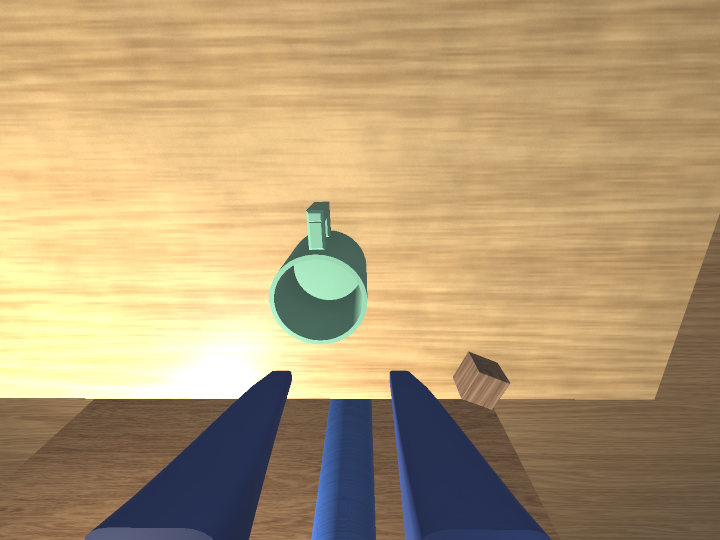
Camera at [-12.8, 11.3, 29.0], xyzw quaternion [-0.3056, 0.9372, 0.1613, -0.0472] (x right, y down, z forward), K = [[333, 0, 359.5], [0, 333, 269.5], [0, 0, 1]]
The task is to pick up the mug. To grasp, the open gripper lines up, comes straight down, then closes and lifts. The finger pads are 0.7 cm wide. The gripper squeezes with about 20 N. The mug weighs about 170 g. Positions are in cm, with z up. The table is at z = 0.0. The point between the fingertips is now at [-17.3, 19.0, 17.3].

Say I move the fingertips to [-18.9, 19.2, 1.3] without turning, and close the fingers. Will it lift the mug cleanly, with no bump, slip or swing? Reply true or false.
true

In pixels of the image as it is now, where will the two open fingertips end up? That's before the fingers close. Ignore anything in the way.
[343, 272] and [389, 272]

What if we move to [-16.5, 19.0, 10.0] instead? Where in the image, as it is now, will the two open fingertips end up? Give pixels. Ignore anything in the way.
[305, 296] and [371, 296]

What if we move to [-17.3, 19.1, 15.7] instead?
[298, 355] and [386, 355]
